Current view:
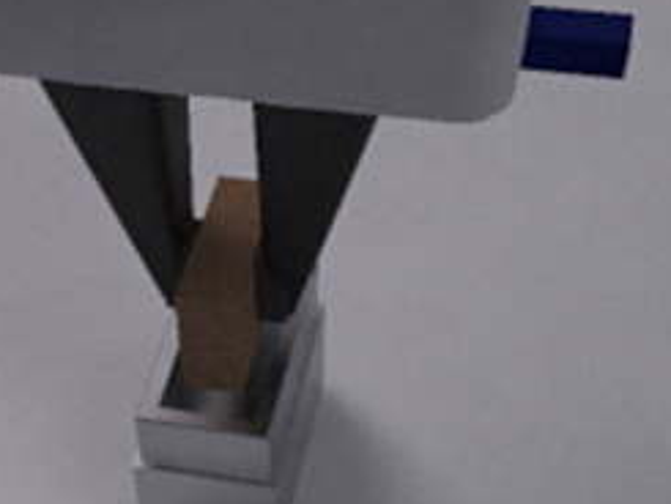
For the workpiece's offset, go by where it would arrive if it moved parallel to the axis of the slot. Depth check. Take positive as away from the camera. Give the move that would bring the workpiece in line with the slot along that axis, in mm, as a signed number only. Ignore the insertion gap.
-2.4
